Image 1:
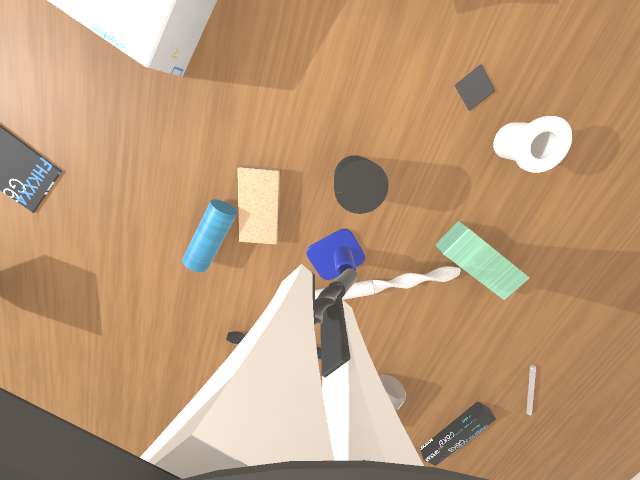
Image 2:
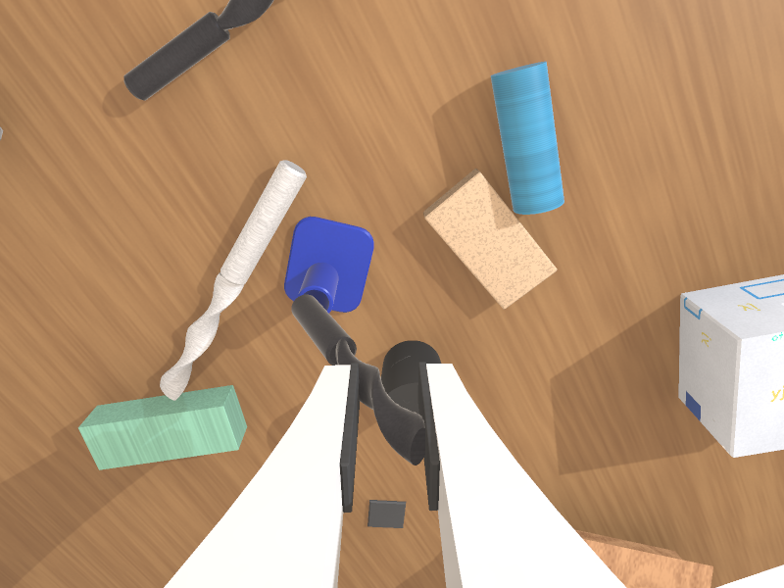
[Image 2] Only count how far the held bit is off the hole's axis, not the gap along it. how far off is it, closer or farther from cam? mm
farther, 1.5 mm
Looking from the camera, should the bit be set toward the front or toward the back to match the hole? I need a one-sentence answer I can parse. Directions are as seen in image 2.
It should be set toward the front.
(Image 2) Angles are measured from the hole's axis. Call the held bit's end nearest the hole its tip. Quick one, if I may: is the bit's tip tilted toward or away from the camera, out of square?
Away
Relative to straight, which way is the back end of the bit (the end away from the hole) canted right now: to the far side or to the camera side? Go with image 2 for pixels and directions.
Camera side
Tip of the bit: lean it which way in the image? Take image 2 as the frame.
Right
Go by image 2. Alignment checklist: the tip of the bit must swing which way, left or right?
right
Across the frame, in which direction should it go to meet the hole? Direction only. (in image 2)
right
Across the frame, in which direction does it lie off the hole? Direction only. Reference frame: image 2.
left
